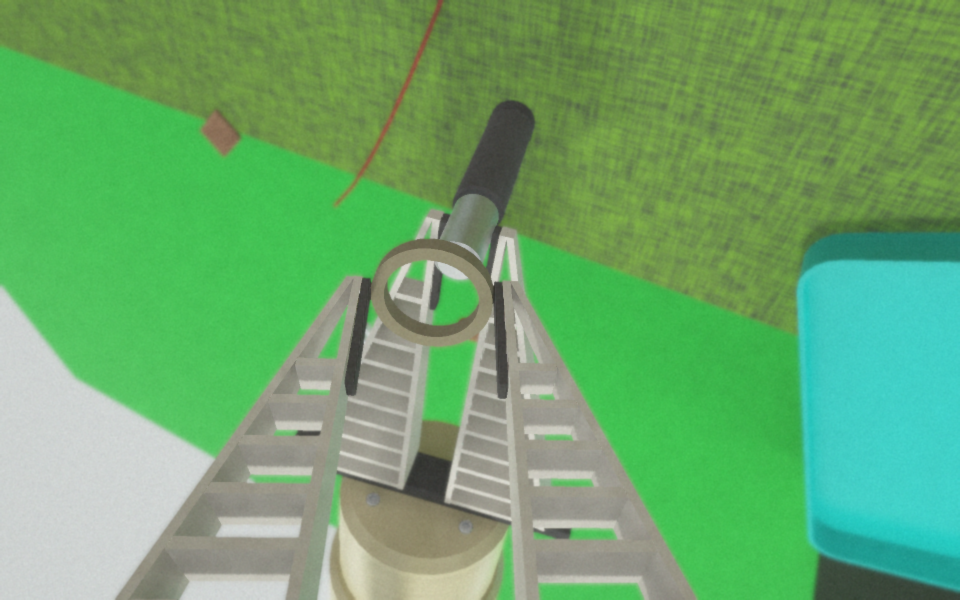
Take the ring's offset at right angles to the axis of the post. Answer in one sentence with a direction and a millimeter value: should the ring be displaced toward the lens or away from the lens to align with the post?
It should be displaced 4 mm toward the lens.
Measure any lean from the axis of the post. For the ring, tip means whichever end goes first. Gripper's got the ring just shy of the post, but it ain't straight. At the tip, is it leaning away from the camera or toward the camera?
Away
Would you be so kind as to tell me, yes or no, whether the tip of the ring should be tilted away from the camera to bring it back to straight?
No
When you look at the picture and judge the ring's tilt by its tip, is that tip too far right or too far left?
The tip is too far left.
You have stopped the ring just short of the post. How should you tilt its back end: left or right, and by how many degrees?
Left, 6°
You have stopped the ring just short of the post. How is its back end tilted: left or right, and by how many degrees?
Right, 6°
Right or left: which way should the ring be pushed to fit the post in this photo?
It should be pushed to the right.
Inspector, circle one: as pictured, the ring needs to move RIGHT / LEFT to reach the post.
Right
